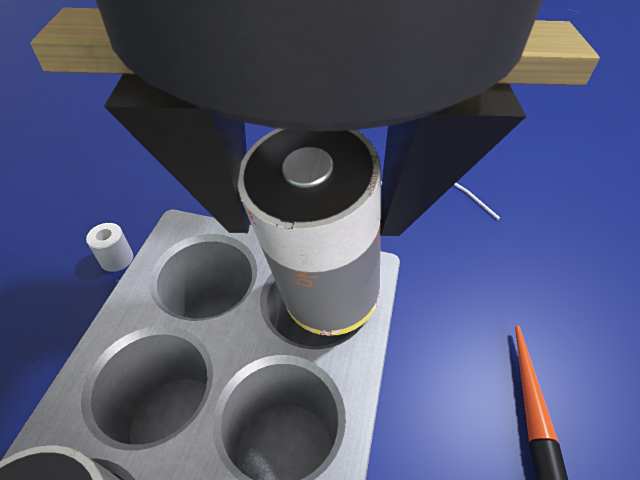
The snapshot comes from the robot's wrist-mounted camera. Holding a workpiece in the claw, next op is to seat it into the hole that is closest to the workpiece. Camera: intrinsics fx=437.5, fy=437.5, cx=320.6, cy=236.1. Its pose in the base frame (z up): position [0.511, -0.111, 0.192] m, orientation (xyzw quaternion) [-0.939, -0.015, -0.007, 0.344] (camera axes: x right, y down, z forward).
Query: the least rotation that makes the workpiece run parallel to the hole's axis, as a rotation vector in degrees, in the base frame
[-7, 7, 0]
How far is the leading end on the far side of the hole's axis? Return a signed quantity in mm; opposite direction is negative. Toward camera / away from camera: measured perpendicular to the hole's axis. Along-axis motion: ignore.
2
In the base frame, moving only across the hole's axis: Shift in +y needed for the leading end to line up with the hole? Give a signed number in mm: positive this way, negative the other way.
-2
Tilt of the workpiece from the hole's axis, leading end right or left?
Right
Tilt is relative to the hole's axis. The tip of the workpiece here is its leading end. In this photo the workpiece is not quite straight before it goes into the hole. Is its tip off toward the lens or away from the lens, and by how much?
Away from the lens, 7°
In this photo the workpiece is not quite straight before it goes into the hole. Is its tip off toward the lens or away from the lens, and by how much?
Away from the lens, 7°
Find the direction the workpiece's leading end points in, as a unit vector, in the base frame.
[0.13, 0.12, -0.98]
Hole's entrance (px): x=314, y=298
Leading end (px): x=331, y=289
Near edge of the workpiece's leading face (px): x=330, y=335
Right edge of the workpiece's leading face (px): x=379, y=289
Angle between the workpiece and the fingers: 11°
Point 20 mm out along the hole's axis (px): x=315, y=263
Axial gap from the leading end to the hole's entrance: 3 mm
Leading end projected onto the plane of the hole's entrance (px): x=331, y=294
